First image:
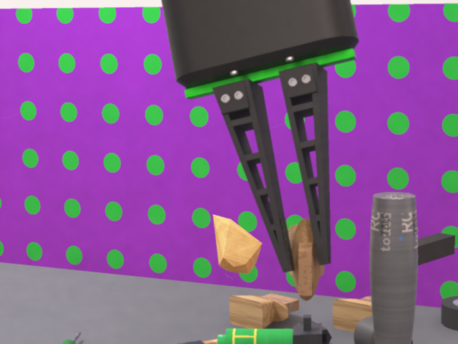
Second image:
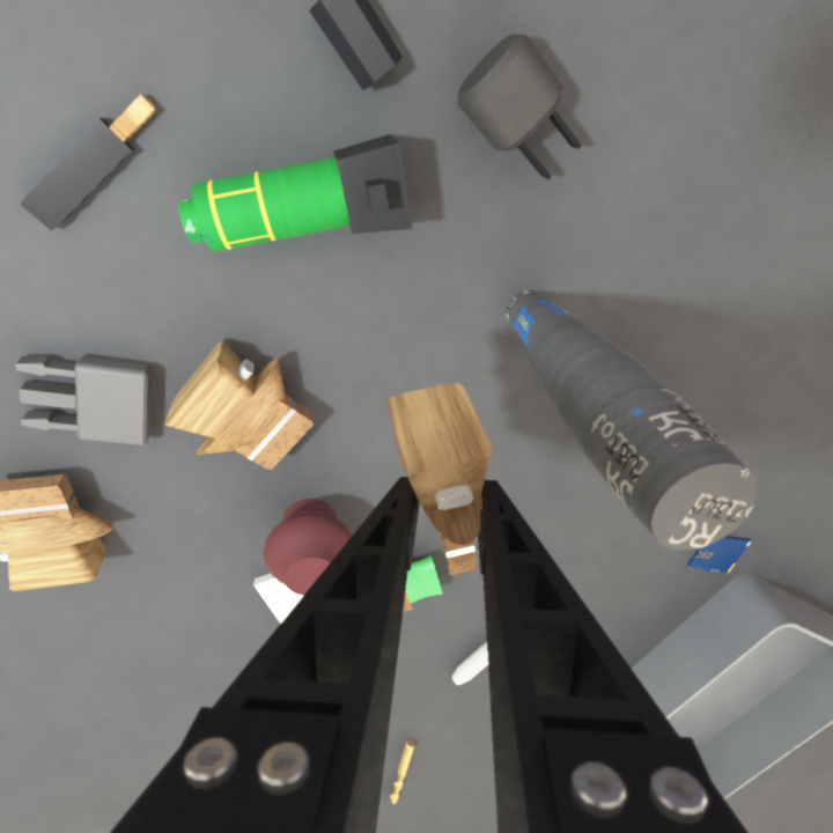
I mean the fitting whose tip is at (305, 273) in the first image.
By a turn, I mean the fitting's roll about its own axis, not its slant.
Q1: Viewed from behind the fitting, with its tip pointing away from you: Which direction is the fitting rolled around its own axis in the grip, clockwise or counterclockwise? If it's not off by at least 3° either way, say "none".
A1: counterclockwise
